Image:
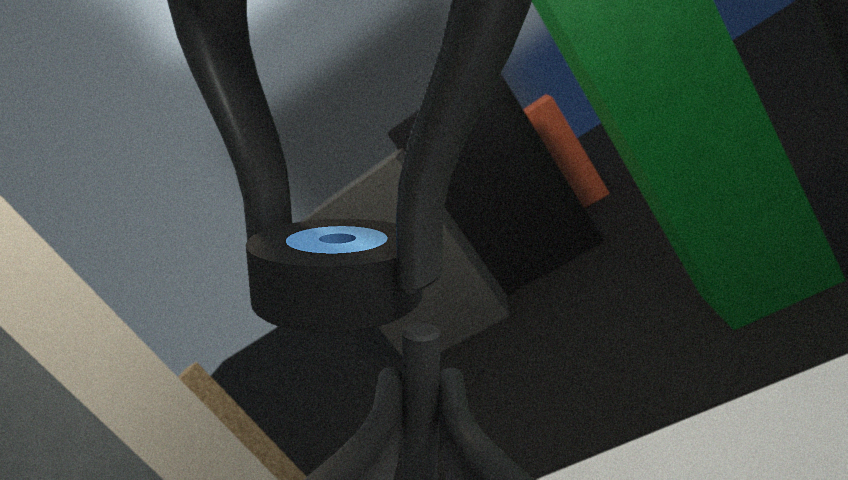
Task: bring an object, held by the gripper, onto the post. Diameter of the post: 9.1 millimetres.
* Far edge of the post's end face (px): (419, 322)

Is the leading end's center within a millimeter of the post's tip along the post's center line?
Yes

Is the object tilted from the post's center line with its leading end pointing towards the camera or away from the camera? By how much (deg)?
1 deg away

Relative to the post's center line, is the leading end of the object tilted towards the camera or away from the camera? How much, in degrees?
1 deg away

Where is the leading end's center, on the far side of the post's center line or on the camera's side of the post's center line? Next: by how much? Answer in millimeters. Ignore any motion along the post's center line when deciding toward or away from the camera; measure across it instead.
21.4 mm to the far side
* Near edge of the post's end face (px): (422, 335)
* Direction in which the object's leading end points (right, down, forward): [-0.02, 0.96, 0.27]
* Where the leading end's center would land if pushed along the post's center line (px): (339, 298)
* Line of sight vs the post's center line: 64 deg
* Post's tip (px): (421, 329)
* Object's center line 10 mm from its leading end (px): (338, 262)
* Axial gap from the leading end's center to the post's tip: 0.6 mm
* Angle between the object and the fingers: 2 deg
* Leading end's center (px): (339, 296)
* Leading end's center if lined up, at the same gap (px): (421, 326)
